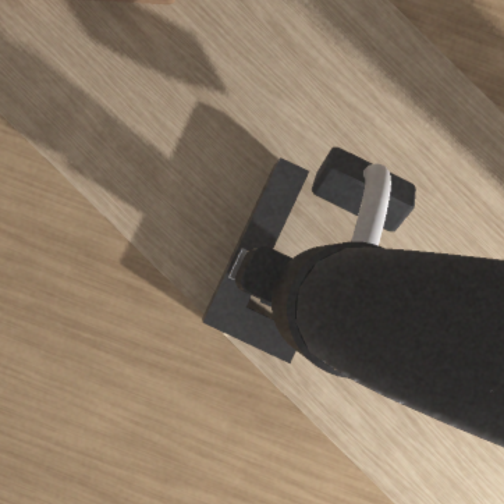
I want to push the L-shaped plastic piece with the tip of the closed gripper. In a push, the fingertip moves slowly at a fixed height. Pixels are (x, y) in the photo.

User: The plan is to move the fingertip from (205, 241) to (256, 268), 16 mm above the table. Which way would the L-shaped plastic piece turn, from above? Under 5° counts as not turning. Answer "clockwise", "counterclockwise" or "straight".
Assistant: straight
